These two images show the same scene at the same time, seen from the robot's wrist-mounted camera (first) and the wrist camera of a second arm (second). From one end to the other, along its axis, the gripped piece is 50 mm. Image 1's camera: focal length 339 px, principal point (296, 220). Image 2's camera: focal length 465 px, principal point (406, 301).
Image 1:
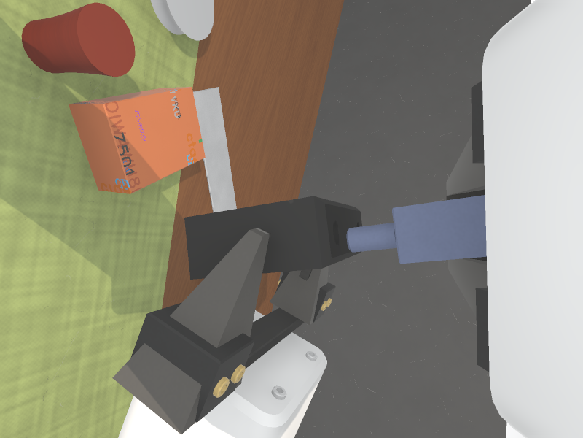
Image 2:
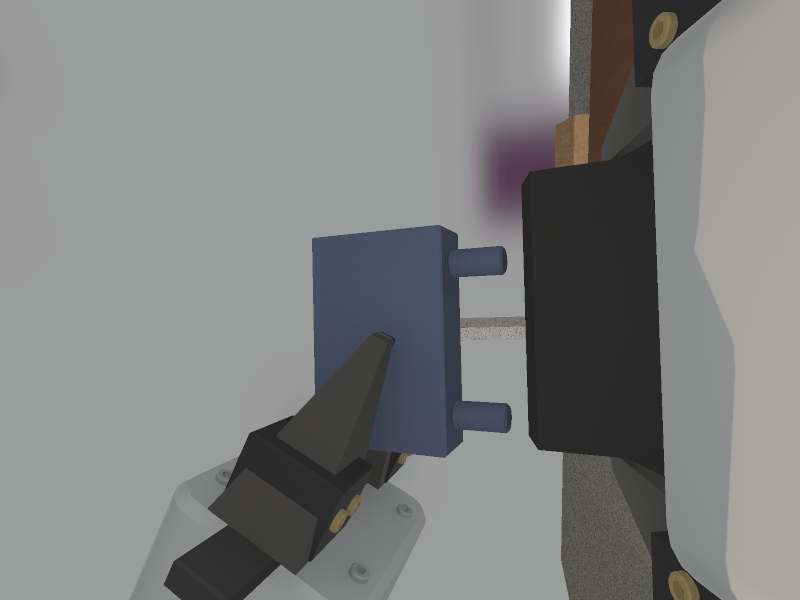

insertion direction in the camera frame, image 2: [0.91, -0.03, -0.40]
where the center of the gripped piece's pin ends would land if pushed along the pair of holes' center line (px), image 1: (346, 239)
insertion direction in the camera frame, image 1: [-0.93, 0.13, 0.35]
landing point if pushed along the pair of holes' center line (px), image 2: (529, 338)
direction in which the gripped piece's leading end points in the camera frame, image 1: [-0.93, 0.13, 0.35]
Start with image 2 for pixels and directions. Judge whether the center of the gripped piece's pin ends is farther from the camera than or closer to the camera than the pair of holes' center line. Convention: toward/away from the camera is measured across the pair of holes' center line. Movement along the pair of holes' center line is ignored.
closer
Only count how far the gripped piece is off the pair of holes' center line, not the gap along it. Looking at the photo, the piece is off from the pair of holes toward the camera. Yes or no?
Yes
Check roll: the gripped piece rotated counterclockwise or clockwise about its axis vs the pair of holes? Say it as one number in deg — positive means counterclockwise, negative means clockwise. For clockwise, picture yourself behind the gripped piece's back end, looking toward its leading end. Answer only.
0
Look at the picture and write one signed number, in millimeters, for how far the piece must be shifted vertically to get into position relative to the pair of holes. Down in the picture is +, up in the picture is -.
-7 mm
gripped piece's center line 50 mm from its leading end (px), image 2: (328, 338)
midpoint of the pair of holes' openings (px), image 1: (349, 232)
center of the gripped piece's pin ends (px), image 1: (360, 238)
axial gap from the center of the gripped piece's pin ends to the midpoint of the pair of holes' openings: 5 mm
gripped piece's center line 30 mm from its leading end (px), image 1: (458, 227)
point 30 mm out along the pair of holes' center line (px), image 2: (413, 312)
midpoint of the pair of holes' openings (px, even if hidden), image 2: (529, 309)
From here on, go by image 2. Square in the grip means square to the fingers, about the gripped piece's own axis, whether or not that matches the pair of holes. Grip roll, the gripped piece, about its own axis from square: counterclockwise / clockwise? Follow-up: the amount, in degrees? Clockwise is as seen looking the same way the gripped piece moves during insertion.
0°
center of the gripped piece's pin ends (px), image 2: (507, 338)
